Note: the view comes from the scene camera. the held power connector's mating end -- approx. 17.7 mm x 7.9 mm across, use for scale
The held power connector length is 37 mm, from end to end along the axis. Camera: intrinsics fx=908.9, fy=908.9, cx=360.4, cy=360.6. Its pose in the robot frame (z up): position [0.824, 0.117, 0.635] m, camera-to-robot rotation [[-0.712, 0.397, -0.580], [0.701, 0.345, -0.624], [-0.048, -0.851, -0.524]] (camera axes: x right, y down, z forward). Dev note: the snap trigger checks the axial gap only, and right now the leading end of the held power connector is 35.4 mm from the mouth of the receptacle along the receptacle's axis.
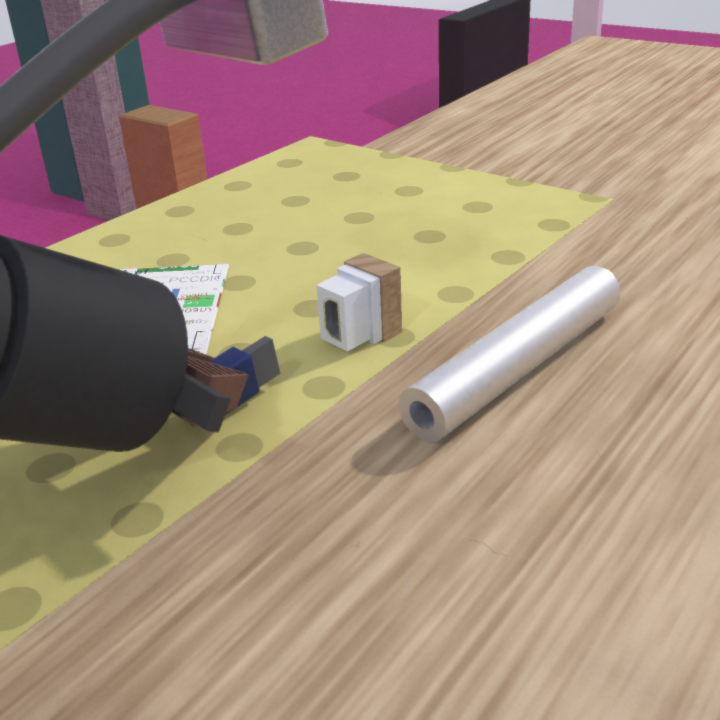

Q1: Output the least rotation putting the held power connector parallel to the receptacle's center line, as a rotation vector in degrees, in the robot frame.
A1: [0, -6, -1]
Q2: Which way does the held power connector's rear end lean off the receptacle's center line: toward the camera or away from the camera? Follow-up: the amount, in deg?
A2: 2° away
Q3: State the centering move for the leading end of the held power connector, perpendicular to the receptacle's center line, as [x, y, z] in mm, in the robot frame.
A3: [0.0, 0.0, 1.9]
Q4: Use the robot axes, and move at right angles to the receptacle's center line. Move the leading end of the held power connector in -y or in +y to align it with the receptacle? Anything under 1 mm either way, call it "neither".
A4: neither
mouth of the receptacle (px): (331, 318)
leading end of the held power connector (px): (270, 353)
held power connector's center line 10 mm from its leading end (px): (253, 364)
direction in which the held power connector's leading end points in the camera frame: [0.69, -0.49, 0.54]
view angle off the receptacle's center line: 55°
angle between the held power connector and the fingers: 40°
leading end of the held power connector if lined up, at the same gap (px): (270, 349)
